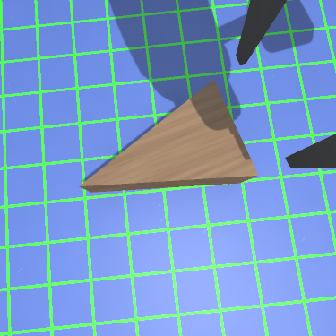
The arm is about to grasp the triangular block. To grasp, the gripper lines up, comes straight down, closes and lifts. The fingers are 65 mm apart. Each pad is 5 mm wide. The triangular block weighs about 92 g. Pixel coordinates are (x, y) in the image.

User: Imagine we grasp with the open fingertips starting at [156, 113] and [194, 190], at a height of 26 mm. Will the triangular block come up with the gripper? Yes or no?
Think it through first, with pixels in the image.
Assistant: Way in: clear.
The fingers overlap it by 7 mm from their tips.
Width at the pads: 48 mm
Once gripped, the pads press on it about 20° from head-on.
Weight: about 92 g
Center of mass: [181, 152], 6 mm horizontally from the middle of where it's gripped
The pads can hold that.
Answer: Yes
